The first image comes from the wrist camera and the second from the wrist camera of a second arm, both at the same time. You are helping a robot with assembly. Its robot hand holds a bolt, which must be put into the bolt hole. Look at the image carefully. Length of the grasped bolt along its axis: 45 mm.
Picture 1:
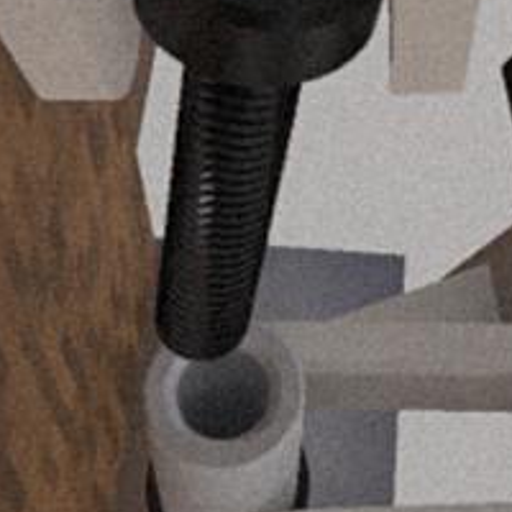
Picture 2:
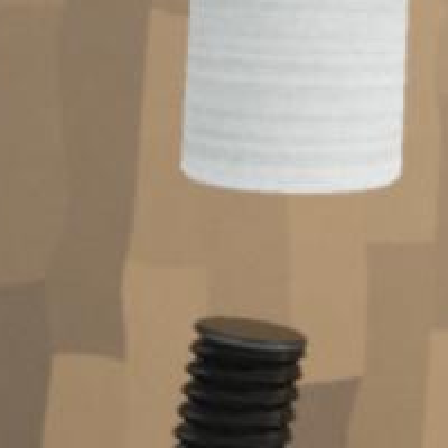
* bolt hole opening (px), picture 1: (223, 389)
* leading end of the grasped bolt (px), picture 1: (202, 320)
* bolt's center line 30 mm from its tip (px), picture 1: (240, 89)
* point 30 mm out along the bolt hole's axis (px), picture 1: (215, 240)
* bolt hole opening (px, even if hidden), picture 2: (291, 174)
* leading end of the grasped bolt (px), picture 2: (251, 328)
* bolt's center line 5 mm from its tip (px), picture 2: (237, 407)
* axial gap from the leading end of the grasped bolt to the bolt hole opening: 10.4 mm
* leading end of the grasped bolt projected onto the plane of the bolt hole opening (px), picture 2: (259, 169)
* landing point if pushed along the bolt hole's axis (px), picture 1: (205, 365)
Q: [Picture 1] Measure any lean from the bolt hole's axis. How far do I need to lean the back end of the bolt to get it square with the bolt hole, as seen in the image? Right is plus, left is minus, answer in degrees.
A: -7°
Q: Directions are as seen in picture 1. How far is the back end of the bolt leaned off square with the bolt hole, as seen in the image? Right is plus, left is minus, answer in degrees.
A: 7°
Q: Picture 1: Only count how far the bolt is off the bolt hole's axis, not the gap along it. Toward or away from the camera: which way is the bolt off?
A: Away from the camera
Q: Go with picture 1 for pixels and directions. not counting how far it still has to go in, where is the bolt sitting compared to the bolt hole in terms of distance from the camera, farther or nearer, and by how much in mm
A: farther, 2.3 mm
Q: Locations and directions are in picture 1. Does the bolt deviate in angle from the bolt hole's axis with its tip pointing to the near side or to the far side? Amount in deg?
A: near side, 7°
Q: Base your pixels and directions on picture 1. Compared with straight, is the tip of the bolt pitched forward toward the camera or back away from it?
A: The tip is pitched forward toward the camera.
